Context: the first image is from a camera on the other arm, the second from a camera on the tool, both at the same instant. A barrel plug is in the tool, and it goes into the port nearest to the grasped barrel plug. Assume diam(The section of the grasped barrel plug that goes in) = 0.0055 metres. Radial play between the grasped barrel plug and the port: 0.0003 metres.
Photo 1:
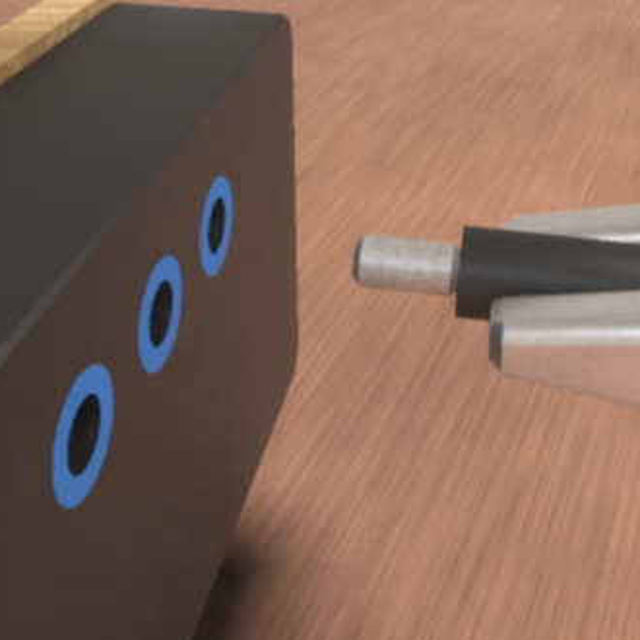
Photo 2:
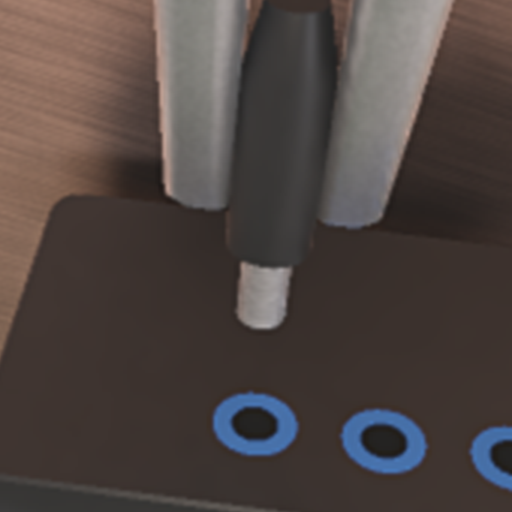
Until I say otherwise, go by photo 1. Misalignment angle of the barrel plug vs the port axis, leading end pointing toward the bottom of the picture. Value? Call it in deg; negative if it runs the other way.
-1

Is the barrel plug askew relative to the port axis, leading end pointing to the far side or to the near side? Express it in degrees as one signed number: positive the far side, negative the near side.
-1

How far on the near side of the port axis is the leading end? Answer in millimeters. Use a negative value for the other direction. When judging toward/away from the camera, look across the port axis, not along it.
-2.6
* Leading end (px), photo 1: [355, 259]
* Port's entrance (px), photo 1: [216, 225]
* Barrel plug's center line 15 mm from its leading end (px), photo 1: [498, 275]
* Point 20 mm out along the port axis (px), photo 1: [406, 242]
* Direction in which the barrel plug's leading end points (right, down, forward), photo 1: [-0.99, -0.09, 0.09]
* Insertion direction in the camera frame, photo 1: [-0.99, -0.07, 0.11]
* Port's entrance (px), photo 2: [254, 423]
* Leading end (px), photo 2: [259, 318]
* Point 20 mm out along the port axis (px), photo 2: [272, 302]
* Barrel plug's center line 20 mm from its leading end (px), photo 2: [277, 171]
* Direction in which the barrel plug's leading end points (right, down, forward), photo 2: [-0.06, 0.68, 0.73]
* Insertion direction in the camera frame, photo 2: [-0.07, 0.66, 0.75]
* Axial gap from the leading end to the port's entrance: 14.5 mm
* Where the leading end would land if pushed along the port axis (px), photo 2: [248, 404]
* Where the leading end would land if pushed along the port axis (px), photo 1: [221, 247]
